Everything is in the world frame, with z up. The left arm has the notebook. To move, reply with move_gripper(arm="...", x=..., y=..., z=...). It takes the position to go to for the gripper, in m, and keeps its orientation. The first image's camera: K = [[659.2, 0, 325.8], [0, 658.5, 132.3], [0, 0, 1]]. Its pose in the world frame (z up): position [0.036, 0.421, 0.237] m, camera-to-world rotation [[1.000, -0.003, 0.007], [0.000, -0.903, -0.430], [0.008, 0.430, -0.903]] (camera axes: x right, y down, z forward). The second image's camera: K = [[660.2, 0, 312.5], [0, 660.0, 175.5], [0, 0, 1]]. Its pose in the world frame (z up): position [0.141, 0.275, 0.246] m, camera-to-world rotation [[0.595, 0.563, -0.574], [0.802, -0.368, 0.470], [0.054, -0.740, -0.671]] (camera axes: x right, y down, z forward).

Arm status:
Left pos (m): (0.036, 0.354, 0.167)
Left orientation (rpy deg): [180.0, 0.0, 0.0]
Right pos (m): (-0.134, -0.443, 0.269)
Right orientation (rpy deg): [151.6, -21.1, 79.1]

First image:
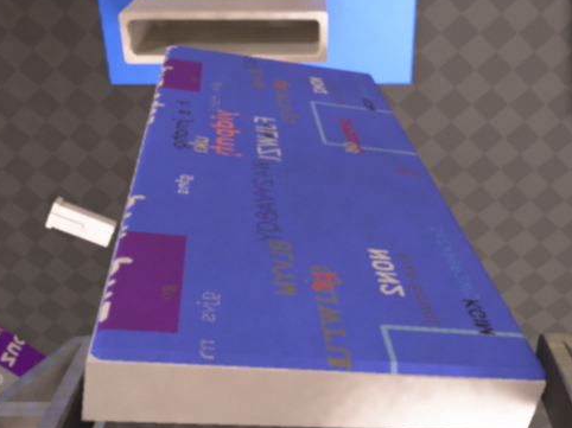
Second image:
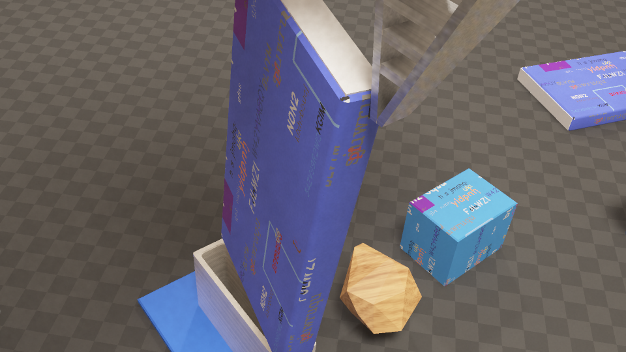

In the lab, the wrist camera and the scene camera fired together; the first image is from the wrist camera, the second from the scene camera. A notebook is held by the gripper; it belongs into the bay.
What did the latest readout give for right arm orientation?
[151.6, -21.1, 79.1]
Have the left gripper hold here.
move_gripper(arm="left", x=0.036, y=0.354, z=0.167)
